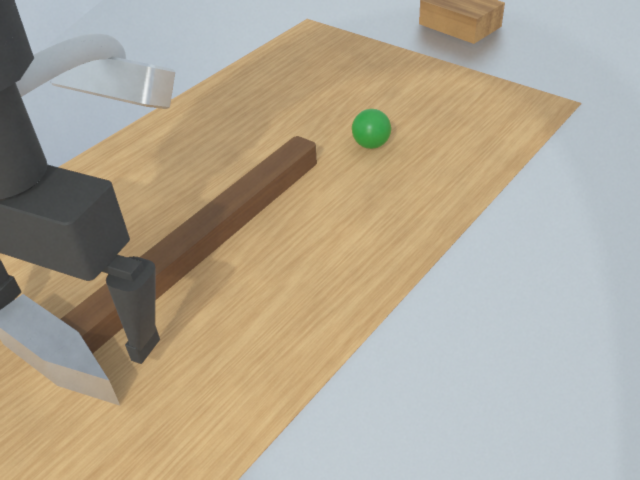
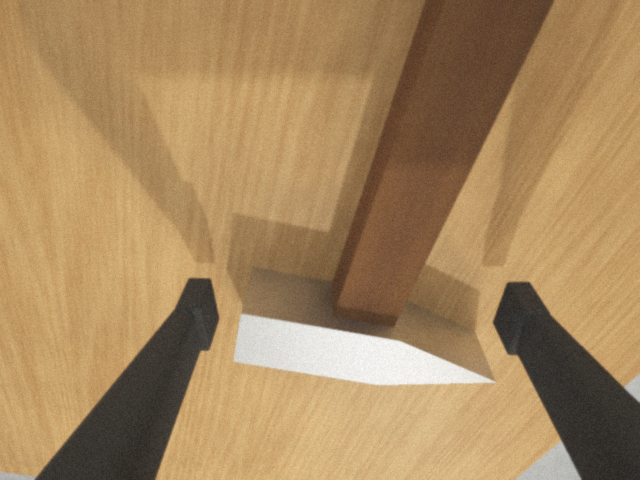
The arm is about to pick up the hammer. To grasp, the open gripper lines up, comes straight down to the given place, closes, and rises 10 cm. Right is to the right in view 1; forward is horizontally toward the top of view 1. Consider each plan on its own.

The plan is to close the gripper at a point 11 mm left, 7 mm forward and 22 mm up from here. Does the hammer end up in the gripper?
No.

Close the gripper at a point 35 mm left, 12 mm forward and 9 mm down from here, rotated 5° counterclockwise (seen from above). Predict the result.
A finger hits the hammer on the way in.

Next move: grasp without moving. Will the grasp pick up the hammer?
Yes

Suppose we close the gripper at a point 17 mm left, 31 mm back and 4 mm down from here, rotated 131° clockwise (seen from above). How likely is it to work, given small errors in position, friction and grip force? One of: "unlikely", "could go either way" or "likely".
likely

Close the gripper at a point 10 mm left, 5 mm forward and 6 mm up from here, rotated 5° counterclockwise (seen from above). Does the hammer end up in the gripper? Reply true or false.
false

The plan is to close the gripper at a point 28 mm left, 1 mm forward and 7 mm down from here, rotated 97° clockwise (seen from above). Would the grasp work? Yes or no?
Yes

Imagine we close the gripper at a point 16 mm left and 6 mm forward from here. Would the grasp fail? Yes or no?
No

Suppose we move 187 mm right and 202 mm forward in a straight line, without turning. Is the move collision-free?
Yes.

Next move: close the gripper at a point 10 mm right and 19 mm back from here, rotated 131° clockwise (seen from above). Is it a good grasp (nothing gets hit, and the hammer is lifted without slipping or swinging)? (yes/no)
yes

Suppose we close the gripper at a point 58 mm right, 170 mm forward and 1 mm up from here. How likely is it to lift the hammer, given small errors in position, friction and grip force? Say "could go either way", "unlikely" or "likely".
unlikely

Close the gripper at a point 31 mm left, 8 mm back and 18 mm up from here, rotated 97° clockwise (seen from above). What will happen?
The fingers miss it, and close on air.
